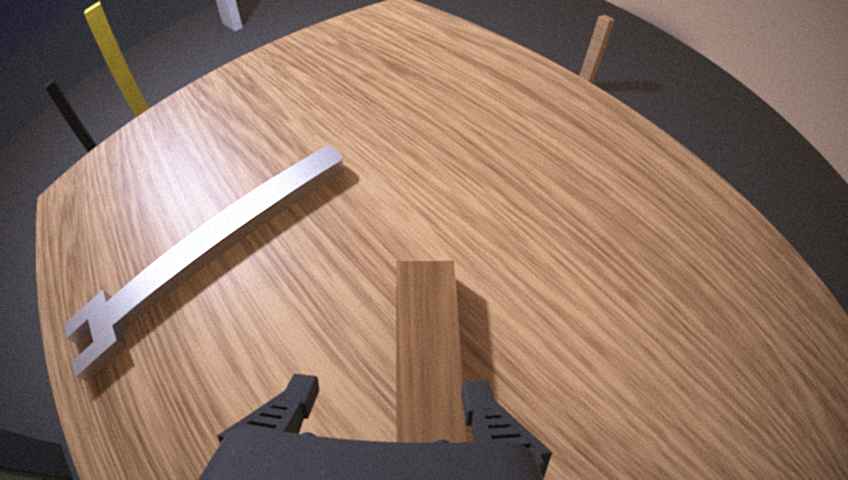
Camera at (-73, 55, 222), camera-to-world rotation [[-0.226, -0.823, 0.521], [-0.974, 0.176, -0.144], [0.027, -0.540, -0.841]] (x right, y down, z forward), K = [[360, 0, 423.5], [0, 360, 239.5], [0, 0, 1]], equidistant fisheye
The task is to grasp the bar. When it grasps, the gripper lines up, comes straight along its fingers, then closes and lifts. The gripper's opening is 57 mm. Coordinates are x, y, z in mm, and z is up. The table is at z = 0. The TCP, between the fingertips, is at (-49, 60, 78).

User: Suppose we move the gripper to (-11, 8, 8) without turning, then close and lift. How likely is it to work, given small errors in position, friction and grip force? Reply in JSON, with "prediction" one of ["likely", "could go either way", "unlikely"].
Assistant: {"prediction": "unlikely"}
